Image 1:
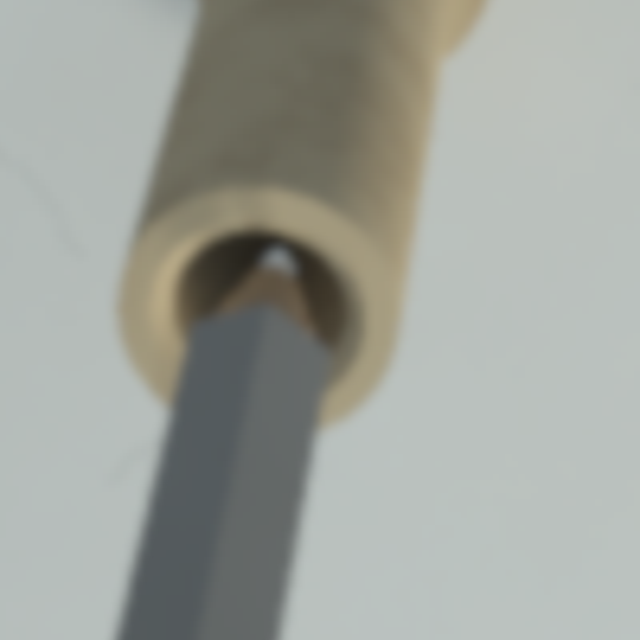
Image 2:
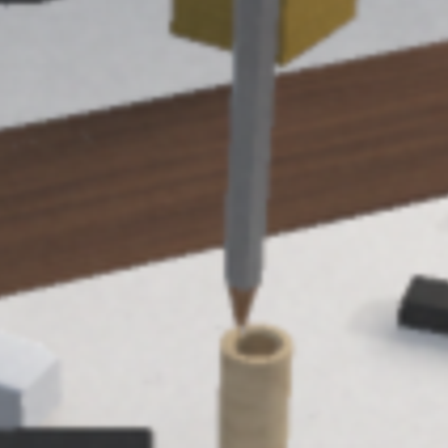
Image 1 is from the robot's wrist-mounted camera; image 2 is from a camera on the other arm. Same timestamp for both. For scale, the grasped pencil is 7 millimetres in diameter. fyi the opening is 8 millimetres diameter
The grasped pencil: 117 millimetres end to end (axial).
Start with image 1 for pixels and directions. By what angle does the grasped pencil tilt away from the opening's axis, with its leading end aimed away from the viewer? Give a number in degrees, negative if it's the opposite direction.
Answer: -1

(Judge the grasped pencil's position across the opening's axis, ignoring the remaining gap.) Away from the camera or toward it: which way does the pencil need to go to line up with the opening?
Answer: away
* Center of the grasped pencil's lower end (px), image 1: (278, 256)
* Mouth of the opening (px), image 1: (258, 316)
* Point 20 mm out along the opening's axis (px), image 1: (211, 524)
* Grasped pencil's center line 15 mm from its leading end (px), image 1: (246, 412)
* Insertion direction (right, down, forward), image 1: [-0.02, -0.49, 0.87]
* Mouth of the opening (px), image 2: (256, 342)
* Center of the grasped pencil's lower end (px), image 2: (239, 336)
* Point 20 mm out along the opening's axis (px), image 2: (260, 241)
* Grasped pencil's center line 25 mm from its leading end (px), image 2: (246, 209)
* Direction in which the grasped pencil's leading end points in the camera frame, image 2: [-0.03, 0.78, 0.62]
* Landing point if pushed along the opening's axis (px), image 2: (239, 337)
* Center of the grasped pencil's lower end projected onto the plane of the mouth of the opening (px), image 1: (279, 255)
